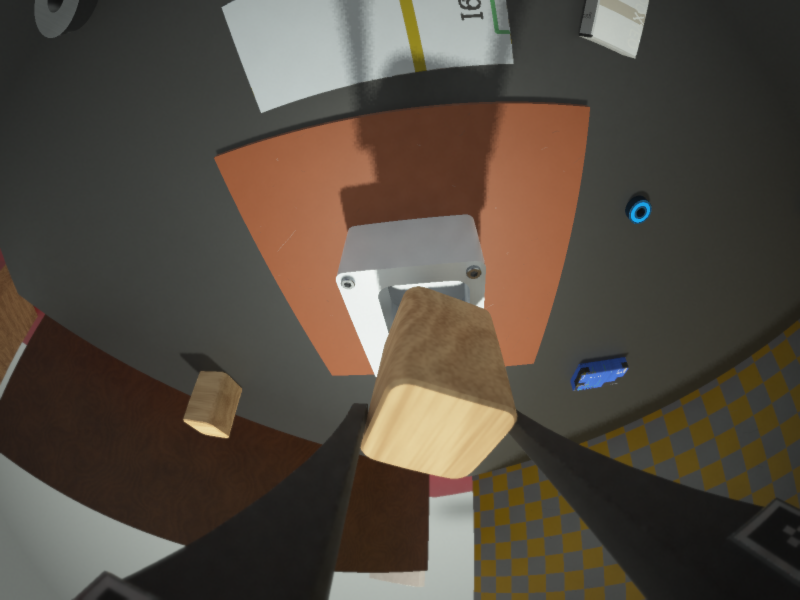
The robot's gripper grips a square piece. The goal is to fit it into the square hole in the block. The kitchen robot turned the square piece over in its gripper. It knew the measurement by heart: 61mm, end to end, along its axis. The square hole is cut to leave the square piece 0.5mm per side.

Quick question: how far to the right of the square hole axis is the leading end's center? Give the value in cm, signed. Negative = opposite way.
0.4

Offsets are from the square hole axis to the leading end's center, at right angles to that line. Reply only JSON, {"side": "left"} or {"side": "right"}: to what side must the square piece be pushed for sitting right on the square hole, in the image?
{"side": "left"}

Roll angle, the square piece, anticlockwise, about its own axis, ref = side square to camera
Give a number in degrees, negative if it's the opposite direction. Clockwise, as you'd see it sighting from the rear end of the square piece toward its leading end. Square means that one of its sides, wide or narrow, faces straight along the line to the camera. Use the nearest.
-22

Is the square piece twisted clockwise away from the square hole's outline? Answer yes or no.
Yes

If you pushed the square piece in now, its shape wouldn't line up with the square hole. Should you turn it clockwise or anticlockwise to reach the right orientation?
Turn it anticlockwise.

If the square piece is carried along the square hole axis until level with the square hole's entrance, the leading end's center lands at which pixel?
(435, 312)

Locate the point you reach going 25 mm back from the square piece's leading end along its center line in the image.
(436, 368)

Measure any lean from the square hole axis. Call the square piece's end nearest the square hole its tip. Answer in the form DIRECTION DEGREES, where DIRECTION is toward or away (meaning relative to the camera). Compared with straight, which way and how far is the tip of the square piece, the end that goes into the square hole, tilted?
away 20

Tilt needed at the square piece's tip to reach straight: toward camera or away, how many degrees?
Toward, 20°

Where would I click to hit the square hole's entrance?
(426, 314)

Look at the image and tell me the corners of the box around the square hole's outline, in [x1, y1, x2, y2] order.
[374, 279, 470, 342]

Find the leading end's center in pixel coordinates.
(436, 334)

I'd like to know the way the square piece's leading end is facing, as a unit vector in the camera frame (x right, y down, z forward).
[0.11, -0.48, 0.87]

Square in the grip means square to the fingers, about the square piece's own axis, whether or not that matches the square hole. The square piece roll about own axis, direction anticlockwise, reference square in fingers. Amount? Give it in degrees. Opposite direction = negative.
-18

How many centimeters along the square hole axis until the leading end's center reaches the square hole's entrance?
1.3 cm

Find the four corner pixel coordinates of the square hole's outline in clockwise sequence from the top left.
(374, 287), (470, 279), (469, 336), (390, 342)
